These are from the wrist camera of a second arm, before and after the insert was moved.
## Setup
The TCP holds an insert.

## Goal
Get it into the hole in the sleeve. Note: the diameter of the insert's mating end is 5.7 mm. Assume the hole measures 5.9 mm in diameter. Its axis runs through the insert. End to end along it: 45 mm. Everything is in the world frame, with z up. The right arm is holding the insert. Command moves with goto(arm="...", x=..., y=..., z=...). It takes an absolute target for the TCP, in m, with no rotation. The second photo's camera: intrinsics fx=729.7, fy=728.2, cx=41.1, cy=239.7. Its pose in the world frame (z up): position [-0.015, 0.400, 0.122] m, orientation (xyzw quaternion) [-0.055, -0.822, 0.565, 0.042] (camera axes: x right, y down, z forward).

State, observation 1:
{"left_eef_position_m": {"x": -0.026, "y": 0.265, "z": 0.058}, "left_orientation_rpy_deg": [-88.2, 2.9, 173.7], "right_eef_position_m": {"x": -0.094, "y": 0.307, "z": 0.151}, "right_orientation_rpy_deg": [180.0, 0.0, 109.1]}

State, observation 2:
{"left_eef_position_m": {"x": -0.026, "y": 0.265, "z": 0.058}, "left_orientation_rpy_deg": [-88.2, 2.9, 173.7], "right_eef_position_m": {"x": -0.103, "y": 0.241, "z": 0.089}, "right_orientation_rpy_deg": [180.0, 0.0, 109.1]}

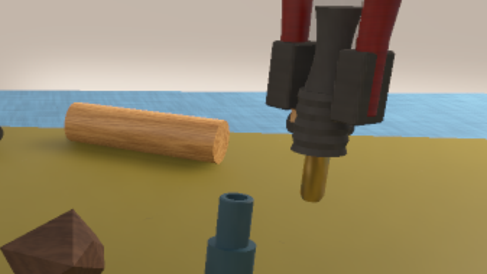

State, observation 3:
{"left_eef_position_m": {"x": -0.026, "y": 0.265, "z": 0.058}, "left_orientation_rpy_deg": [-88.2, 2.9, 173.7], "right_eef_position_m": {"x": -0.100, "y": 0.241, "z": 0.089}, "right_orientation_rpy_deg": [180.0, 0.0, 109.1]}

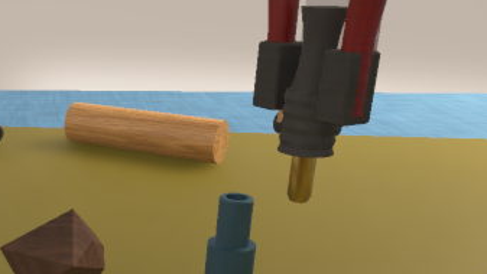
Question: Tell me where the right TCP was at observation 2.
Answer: {"x": -0.103, "y": 0.241, "z": 0.089}

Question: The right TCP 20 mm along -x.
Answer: goto(arm="right", x=-0.120, y=0.241, z=0.089)
